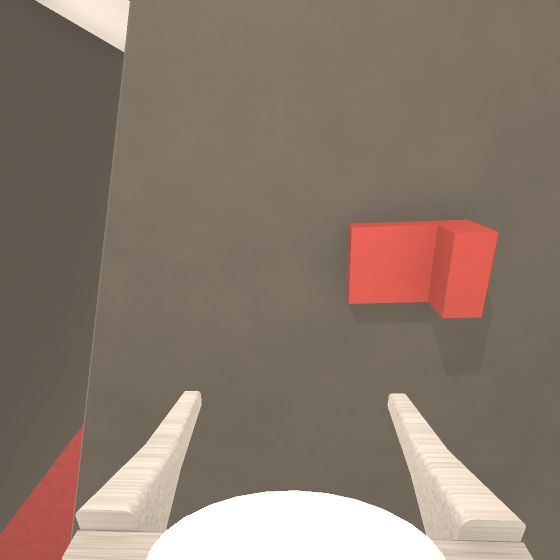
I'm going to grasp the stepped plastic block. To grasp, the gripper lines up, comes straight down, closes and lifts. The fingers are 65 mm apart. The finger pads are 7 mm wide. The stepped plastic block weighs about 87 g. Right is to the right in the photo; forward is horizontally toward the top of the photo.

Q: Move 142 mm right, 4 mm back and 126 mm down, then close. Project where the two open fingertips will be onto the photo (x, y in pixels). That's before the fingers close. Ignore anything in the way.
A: (449, 280) and (545, 280)

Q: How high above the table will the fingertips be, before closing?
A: 18 mm

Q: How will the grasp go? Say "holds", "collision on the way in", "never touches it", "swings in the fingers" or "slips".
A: collision on the way in

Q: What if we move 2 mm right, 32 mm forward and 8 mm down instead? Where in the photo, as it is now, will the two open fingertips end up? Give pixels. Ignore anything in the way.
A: (203, 304) and (398, 305)

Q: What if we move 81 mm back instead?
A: (217, 544) and (366, 548)

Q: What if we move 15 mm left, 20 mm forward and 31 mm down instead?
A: (180, 307) and (337, 307)

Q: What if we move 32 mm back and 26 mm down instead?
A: (221, 414) and (364, 416)
